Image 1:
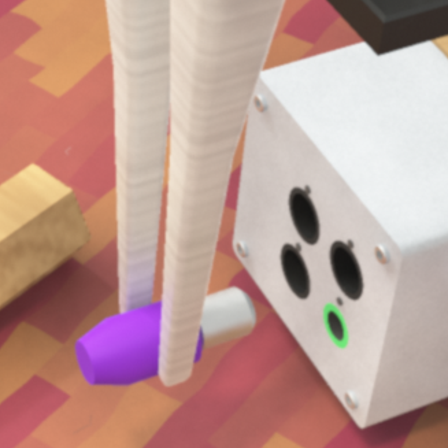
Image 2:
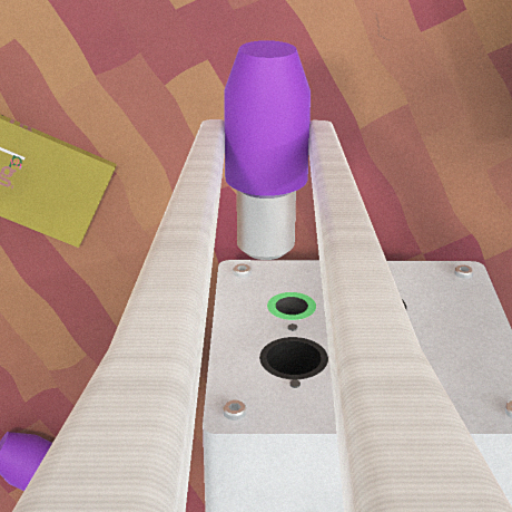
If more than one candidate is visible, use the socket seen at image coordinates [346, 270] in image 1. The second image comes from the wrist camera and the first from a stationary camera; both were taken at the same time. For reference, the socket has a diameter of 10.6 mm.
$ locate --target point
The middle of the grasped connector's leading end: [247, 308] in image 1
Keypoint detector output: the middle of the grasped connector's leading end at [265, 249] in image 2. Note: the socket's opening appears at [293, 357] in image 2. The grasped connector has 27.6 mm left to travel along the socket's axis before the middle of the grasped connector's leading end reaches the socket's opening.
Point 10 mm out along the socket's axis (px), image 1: [305, 284]
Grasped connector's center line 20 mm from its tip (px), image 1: [158, 338]
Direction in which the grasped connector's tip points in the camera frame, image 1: [0.92, -0.27, 0.29]
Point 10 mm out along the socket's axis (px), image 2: [295, 314]
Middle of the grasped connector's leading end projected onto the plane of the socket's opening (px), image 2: [264, 376]
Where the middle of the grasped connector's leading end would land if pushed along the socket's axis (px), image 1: [364, 269]
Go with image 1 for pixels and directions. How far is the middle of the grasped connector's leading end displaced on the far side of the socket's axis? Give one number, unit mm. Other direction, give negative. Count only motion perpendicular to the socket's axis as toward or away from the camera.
-8
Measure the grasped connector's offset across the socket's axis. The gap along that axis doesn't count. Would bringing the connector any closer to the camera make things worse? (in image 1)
Yes
